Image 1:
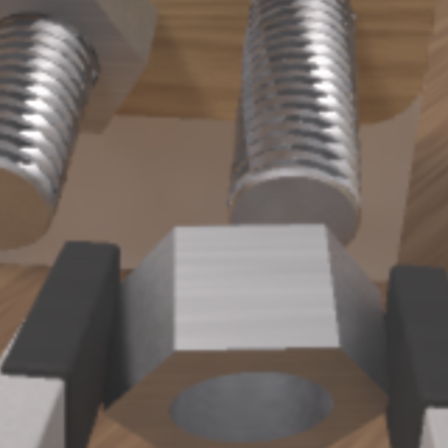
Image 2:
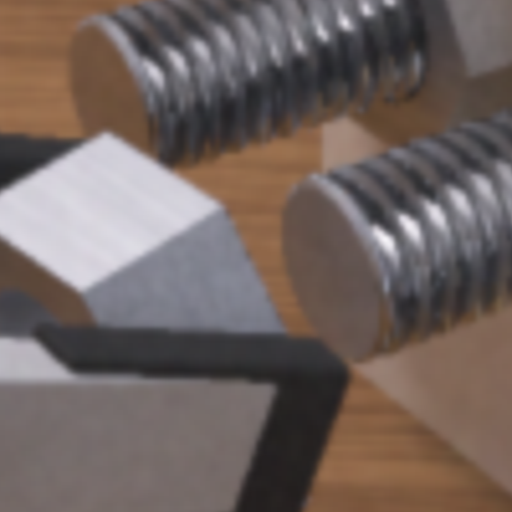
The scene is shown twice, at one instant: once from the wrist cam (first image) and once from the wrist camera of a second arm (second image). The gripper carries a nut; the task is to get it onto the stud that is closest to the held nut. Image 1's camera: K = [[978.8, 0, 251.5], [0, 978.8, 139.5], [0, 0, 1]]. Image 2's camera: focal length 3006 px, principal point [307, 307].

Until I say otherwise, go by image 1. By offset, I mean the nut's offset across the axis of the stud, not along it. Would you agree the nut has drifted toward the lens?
No

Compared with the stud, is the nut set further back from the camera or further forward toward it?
Further back

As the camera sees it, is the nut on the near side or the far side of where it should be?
the far side

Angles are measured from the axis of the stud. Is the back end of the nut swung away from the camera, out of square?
Yes

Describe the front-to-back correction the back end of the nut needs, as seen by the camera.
Leaning toward the camera

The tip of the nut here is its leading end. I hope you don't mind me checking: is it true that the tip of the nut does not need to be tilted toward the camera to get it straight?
Yes

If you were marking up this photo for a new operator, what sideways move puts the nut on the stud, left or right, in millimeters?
Right, 6 mm

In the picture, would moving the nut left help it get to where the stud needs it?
No

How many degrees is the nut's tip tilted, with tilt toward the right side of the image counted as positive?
-6°
